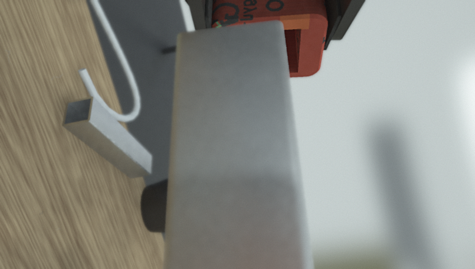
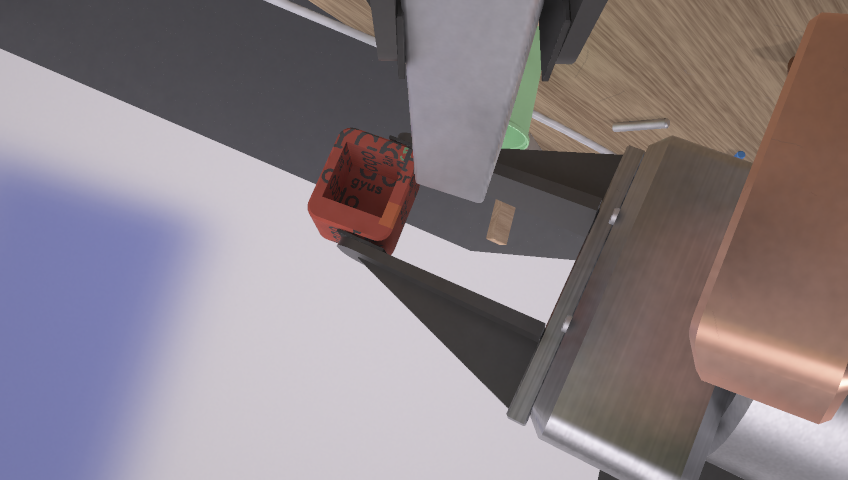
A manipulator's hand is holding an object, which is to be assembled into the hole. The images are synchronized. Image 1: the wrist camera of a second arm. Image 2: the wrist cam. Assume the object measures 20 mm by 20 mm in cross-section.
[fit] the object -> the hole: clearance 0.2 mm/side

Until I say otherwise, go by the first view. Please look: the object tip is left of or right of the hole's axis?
left
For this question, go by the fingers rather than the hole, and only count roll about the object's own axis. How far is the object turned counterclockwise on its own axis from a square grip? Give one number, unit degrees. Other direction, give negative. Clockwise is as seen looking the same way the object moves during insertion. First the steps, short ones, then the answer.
Across its leading end, its midline runs from (189, 66) to (283, 55)
Square in the fingers, that would run from (195, 75) to (281, 45)
So it's rolled about 18° clockwise
Answer: -18
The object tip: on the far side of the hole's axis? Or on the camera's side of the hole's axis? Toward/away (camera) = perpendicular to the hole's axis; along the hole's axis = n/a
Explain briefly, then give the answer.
The first view: leading end at (235, 61), hole at (266, 54)
The second view: leading end at (459, 161), hole at (363, 179)
Let g be the gap along the axis, d the offset away from the first view's camera, and s the offset to the right in the first view
s ≈ -7.7 mm
In the first view it looks 1.1 mm out along the axis: 0.77 g + 0.64 d + 0.03 s = 1.1
In the second view it looks 27.1 mm across the axis (right is positive): -0.79 d - 0.61 s = 27.1
Solving: g = 25.3 mm, d = -28.4 mm
Answer: camera's side
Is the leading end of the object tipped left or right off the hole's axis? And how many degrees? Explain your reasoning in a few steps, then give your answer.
Leading end at (235, 61)
30 mm back along its center line: (241, 201)
If it were straight, that would be at (232, 201)
The difference has a component of 9.1 px right
At about 5.89 px/mm, that's 9.1 / 5.89 = 1.5 mm
Its back end leans asin(1.5 / 30) = 3° that way, so its leading end points left
Answer: left, 3°
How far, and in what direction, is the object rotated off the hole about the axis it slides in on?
2 degrees counterclockwise
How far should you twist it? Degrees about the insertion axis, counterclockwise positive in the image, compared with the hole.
-2
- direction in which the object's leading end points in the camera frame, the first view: [-0.03, -0.89, 0.46]
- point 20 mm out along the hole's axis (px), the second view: (357, 153)
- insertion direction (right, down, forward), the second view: [-0.01, 0.27, 0.96]
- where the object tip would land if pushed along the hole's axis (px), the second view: (454, 192)
